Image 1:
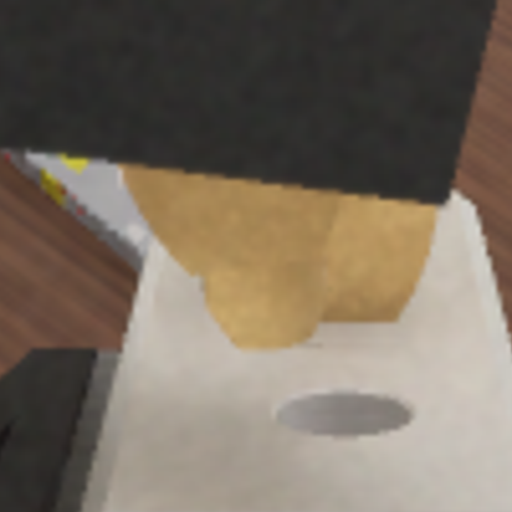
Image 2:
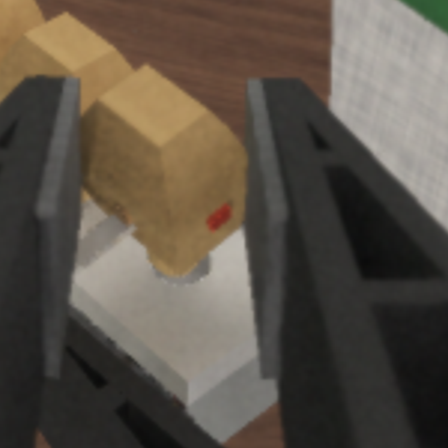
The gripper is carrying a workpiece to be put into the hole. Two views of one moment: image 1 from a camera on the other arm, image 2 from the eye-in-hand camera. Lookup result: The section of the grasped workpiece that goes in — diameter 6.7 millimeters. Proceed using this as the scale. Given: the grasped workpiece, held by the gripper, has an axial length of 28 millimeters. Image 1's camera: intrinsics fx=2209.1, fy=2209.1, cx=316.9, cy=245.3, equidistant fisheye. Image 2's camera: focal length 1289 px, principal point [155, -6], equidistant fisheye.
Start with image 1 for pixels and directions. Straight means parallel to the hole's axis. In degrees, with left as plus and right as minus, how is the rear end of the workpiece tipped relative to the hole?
+9°
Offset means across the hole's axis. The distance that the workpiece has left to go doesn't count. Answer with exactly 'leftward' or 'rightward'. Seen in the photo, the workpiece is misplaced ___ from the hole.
leftward
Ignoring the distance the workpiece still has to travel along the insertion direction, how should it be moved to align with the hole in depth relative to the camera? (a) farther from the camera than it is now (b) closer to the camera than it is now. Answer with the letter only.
a
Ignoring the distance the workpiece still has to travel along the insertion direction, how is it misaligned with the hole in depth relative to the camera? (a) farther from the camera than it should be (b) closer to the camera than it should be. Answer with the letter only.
b
